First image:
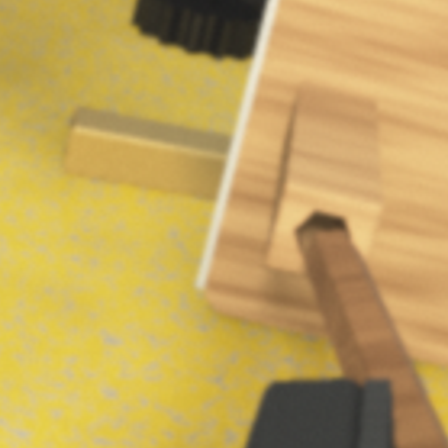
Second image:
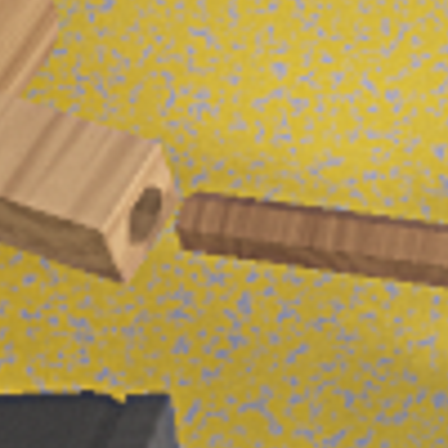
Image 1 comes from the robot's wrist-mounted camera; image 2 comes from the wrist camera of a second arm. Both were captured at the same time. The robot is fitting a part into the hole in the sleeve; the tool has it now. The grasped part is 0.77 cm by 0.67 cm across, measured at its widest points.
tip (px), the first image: (331, 254)

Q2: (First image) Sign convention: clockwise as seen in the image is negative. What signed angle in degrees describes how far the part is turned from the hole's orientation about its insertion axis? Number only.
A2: 19

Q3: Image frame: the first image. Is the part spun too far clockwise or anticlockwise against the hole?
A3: anticlockwise
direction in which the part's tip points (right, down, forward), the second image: [-0.96, -0.10, 0.25]
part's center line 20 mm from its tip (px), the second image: (339, 241)

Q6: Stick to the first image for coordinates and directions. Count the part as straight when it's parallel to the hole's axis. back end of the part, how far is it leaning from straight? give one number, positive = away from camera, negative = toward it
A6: -4°

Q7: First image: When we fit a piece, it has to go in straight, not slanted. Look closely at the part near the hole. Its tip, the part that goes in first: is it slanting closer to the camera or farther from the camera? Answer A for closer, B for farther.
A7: B
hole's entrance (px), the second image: (144, 215)
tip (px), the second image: (189, 220)
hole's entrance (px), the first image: (323, 237)
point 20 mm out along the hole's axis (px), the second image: (288, 262)
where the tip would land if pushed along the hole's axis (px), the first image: (331, 237)

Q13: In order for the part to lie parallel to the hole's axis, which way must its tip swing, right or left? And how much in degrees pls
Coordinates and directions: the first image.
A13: 9° right
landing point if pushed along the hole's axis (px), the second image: (148, 206)
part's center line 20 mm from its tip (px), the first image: (354, 312)
